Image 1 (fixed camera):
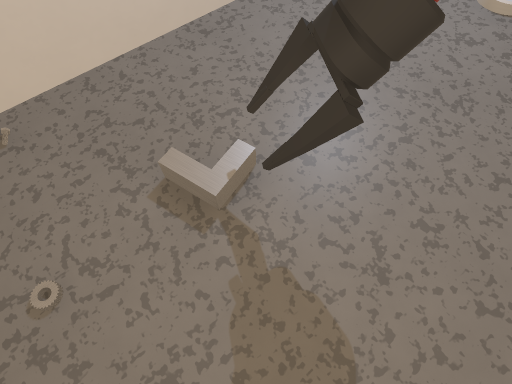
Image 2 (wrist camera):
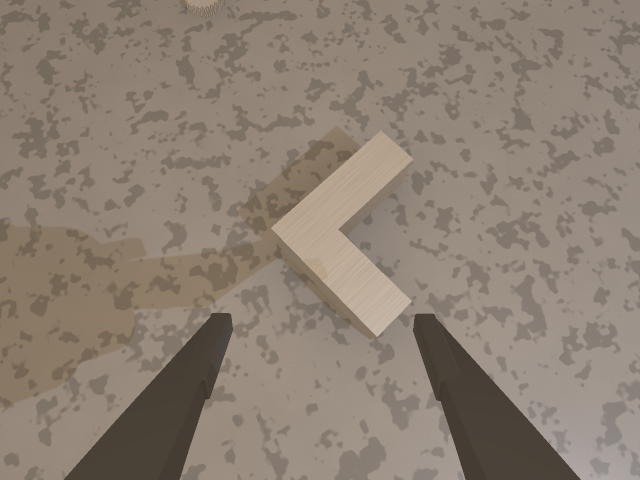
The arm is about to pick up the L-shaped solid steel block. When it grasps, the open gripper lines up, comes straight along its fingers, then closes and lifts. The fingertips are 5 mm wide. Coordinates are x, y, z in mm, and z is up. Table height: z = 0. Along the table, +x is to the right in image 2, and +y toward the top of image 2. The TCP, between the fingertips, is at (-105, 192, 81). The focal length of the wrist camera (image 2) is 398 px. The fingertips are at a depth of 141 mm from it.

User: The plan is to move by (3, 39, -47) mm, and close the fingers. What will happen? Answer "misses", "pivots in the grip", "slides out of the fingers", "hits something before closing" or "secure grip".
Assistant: slides out of the fingers
